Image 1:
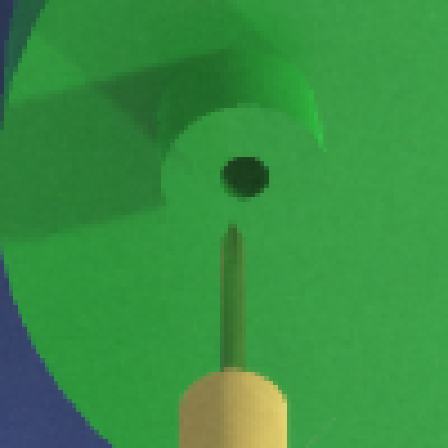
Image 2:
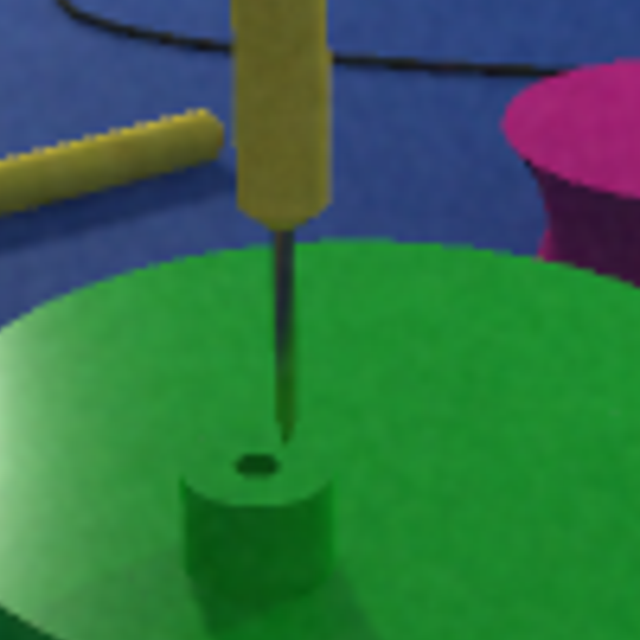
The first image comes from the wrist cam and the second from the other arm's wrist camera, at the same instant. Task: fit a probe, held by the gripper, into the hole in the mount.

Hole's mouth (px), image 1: (244, 177)
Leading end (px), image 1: (232, 223)
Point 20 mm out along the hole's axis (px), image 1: (261, 306)
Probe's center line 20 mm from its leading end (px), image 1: (232, 357)
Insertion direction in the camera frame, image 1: [-0.06, -0.45, 0.89]
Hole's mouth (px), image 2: (256, 465)
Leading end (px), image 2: (286, 445)
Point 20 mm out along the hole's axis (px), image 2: (253, 283)
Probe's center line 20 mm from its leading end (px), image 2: (283, 266)
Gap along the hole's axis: 3.0 mm
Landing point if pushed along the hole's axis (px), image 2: (287, 472)
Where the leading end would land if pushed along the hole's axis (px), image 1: (230, 205)

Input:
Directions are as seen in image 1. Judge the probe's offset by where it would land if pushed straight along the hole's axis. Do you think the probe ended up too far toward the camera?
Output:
No

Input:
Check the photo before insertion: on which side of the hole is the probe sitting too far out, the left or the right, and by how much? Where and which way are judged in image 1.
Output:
The left, 1.6 mm

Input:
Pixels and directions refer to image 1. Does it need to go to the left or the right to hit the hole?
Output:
right
